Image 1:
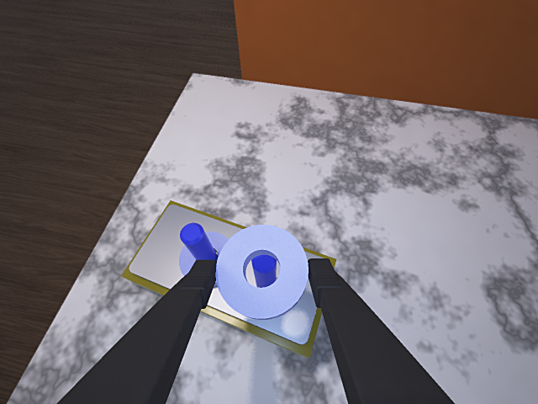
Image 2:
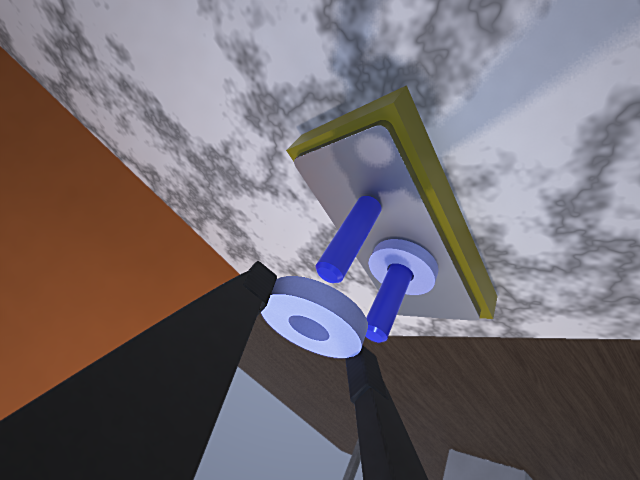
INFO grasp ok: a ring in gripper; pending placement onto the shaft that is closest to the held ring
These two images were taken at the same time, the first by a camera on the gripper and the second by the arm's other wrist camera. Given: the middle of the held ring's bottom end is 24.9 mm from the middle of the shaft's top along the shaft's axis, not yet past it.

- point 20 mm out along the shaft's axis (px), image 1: (263, 247)
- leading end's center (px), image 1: (263, 272)
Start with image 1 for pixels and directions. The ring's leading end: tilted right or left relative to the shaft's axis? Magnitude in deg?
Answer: right, 4°
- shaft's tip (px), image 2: (327, 275)
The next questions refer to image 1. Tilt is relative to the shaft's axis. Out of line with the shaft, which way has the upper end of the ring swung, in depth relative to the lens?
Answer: Toward the lens
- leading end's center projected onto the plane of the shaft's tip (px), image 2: (342, 266)
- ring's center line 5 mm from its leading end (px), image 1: (262, 269)
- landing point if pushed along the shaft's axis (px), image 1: (264, 284)
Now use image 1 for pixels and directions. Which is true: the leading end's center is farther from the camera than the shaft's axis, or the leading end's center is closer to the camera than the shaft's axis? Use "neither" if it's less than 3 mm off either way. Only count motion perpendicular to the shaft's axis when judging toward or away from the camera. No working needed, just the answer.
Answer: closer
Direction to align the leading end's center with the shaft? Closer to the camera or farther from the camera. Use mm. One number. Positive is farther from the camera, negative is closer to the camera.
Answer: 15
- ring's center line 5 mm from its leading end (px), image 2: (312, 320)
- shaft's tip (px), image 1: (264, 259)
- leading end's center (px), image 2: (317, 309)
